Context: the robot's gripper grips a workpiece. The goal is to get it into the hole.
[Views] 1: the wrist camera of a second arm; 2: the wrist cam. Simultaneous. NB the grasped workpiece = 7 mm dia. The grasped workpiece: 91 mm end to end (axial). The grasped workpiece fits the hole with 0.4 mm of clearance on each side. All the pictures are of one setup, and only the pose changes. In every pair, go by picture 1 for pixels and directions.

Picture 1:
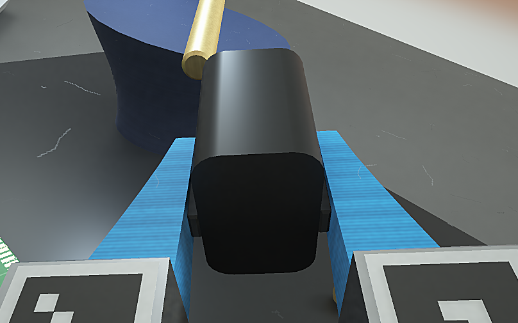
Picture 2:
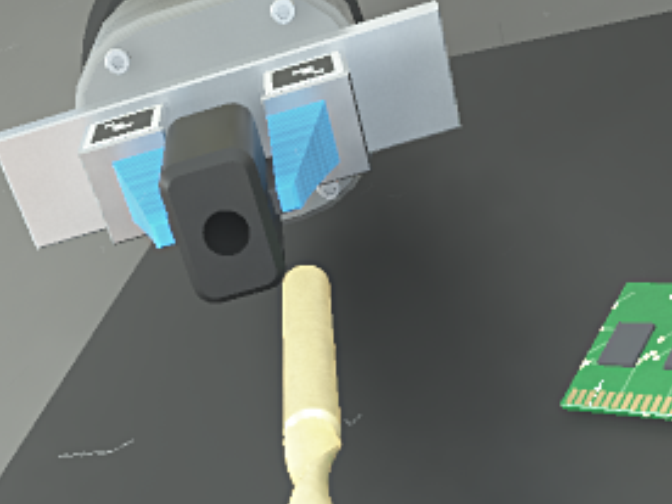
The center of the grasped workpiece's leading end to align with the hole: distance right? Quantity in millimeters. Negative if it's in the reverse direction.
11

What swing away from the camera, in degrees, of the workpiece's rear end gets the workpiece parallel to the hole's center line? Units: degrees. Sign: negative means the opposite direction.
-2

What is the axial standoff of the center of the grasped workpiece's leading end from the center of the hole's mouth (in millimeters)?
22 mm

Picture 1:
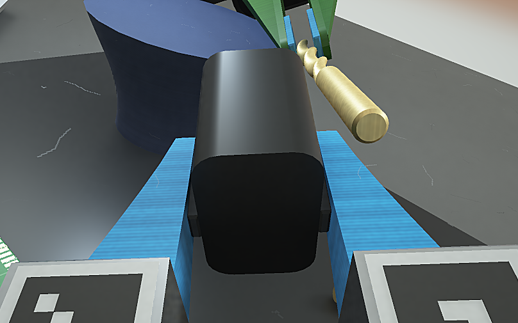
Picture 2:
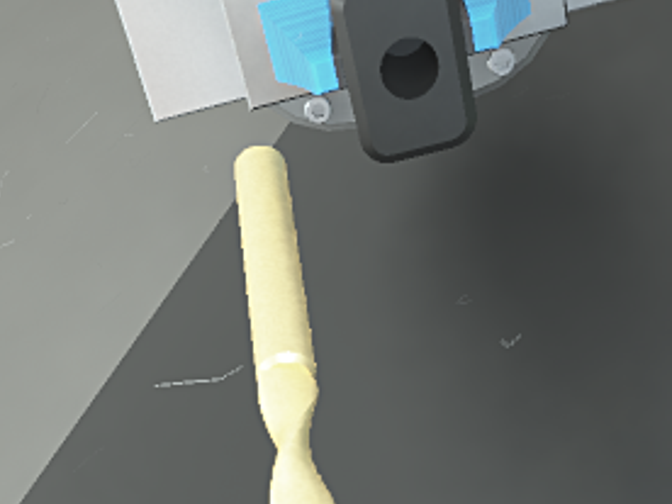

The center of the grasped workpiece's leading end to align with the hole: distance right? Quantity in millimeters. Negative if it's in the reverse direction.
-20

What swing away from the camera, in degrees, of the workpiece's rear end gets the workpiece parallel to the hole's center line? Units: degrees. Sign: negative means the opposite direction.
-18

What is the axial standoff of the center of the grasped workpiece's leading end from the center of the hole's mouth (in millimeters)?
2 mm

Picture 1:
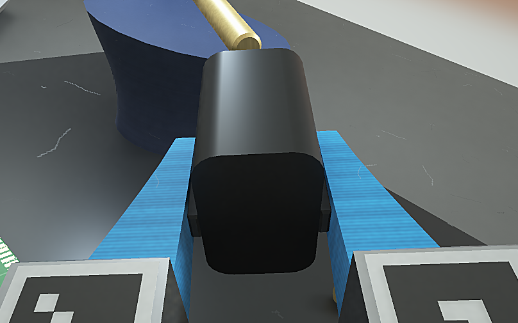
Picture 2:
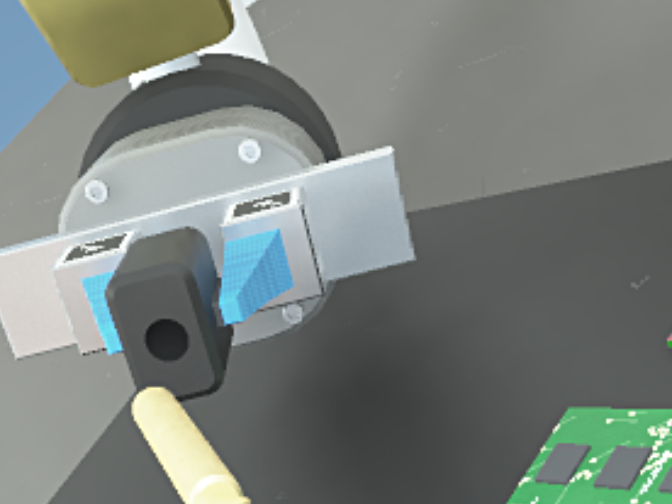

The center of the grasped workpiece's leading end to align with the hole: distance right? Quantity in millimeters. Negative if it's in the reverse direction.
0

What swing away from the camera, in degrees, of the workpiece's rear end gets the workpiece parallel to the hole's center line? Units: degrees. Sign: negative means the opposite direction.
-1

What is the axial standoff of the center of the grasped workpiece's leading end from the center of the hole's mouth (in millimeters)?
27 mm

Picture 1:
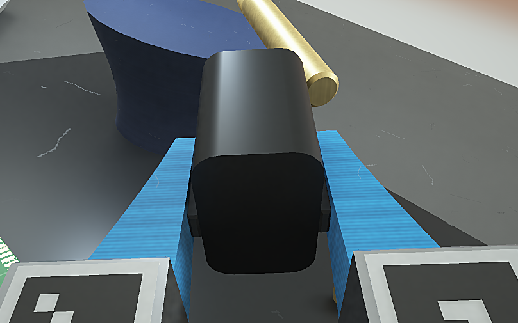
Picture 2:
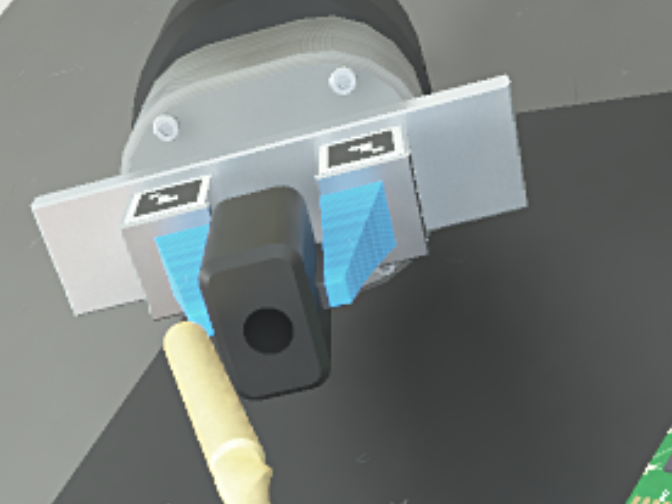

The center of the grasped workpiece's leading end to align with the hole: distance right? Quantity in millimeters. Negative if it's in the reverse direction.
-13

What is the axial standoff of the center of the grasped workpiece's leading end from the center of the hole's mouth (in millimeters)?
2 mm

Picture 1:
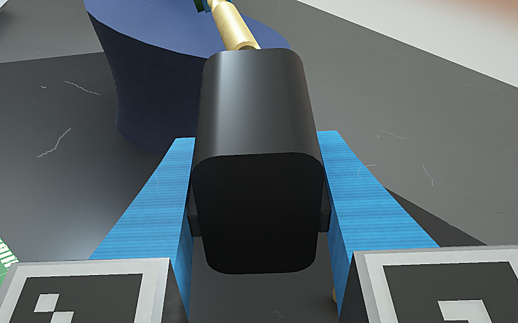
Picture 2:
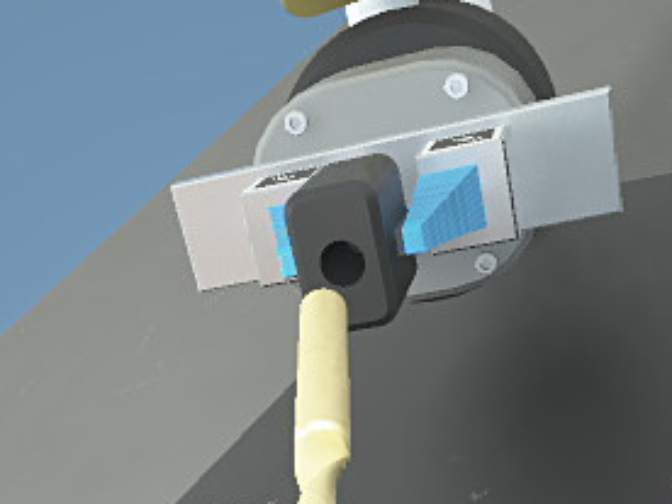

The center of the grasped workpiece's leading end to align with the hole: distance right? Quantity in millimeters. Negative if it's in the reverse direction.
1

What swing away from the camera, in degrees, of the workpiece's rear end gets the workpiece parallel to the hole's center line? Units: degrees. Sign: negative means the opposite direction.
-10

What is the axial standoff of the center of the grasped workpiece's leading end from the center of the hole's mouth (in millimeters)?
21 mm
